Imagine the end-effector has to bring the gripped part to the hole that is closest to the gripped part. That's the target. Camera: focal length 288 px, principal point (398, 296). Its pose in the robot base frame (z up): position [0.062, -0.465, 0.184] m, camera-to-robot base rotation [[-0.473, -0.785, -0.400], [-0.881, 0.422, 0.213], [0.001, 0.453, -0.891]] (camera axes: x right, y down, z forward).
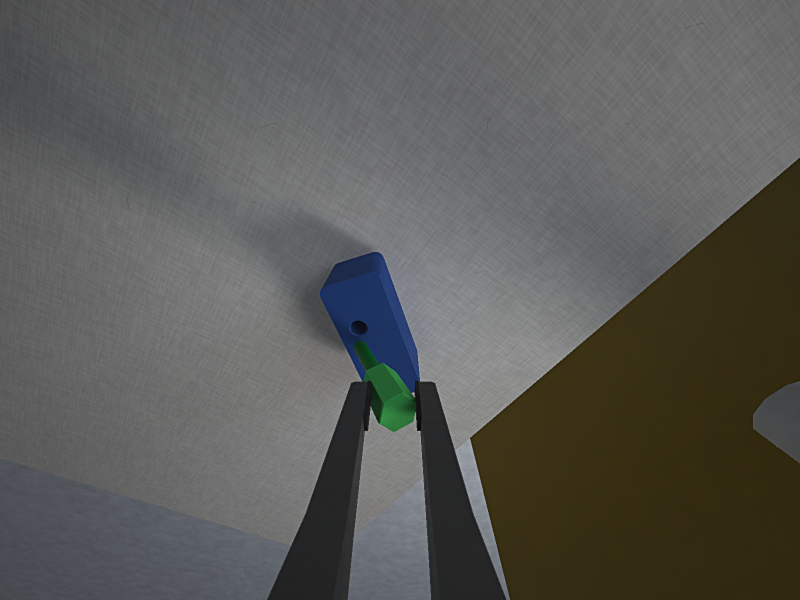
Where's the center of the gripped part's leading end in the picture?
(360, 346)
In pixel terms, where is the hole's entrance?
(358, 328)
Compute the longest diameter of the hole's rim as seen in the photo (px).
17 px
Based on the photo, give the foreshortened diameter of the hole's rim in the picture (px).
14 px
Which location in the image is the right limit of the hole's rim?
(366, 329)
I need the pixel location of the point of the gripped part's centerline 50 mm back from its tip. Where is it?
(385, 389)
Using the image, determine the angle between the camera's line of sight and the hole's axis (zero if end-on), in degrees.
34°
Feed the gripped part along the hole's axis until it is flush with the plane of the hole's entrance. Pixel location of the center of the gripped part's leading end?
(360, 342)
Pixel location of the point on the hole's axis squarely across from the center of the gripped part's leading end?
(357, 332)
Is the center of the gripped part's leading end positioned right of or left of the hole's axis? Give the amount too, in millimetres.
right, 3.4 mm
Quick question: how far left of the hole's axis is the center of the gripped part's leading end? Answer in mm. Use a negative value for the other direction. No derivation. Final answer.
-3.4
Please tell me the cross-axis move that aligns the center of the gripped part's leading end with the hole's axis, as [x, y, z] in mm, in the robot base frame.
[9.9, -4.2, 0.0]
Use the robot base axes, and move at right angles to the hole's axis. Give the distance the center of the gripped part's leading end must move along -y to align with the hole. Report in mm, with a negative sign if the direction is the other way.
+4.2
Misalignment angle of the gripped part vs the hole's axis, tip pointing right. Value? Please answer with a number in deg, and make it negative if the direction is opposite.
-17
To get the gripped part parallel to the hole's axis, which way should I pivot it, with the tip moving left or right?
right
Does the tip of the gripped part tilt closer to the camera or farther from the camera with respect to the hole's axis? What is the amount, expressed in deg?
farther, 17°
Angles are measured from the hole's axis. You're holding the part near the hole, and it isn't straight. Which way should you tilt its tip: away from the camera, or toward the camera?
toward
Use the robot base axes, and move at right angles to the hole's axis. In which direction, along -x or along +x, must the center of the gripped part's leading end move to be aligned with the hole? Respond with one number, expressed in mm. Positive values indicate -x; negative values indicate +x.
-9.9
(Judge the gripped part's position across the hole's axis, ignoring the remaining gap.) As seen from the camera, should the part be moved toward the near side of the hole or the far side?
near
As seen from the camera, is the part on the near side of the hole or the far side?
far
